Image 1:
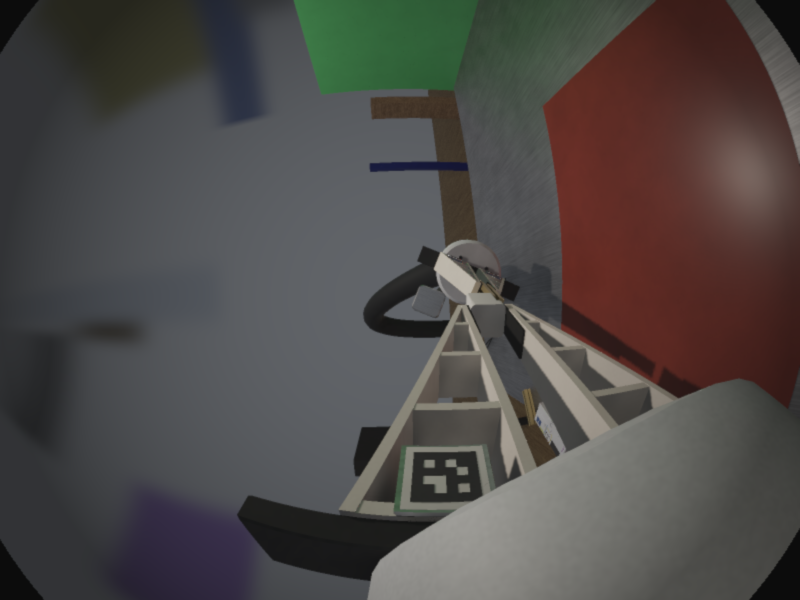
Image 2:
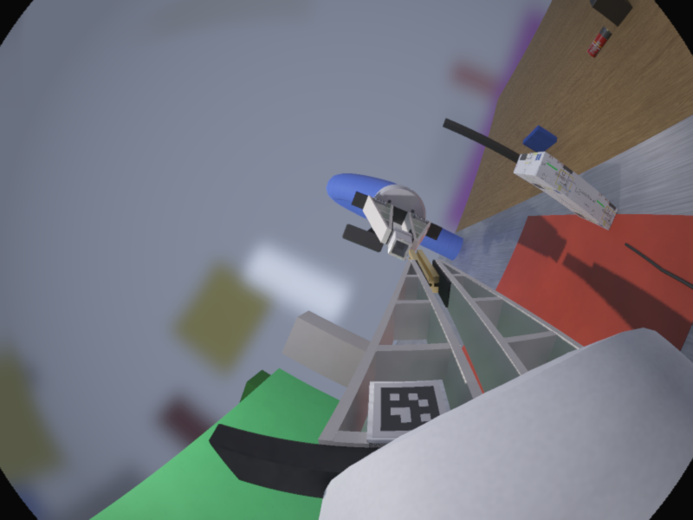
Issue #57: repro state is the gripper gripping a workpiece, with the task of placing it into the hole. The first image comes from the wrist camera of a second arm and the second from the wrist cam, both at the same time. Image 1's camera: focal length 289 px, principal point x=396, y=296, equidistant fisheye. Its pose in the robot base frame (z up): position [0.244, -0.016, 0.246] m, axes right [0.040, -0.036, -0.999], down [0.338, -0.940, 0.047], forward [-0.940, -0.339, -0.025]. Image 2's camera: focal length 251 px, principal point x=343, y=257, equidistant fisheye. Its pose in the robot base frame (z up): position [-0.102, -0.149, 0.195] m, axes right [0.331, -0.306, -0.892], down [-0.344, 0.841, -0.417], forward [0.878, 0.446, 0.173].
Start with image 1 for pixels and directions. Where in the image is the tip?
x=494, y=304

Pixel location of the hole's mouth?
x=478, y=305

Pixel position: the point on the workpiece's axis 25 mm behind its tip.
x=488, y=296

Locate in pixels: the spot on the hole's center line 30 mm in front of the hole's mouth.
x=471, y=292

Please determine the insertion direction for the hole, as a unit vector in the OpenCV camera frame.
[-0.10, 0.28, -0.96]

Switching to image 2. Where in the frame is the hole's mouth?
x=400, y=249

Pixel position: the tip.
x=414, y=255

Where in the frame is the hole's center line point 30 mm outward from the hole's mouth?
x=401, y=262

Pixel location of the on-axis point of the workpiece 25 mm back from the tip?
x=420, y=266

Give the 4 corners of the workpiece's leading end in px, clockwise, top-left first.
x=408, y=249, x=421, y=249, x=420, y=261, x=408, y=261

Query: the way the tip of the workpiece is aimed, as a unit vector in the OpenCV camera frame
[0.11, -0.29, 0.95]

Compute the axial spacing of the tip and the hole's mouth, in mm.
6.6

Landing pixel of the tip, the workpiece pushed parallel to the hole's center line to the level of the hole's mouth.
x=414, y=252

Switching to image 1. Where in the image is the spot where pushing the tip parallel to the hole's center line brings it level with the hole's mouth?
x=496, y=307

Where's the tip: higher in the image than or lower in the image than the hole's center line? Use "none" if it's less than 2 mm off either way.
none

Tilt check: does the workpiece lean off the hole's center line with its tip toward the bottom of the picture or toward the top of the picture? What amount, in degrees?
4° up

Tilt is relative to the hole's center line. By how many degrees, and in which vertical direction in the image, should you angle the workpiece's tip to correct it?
4° down

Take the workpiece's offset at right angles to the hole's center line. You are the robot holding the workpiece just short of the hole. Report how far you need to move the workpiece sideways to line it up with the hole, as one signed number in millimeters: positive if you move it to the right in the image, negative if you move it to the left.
-11.7 mm

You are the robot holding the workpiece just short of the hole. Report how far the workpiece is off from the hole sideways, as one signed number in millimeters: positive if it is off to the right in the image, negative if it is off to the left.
+11.7 mm

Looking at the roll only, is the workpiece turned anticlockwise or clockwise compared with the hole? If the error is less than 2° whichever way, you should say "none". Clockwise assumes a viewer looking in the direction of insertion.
Anticlockwise

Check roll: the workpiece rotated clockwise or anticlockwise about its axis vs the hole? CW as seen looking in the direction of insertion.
Anticlockwise

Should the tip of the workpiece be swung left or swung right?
It should be swung right.

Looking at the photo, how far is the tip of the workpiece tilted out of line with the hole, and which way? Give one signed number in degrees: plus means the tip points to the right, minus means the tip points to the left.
-3°
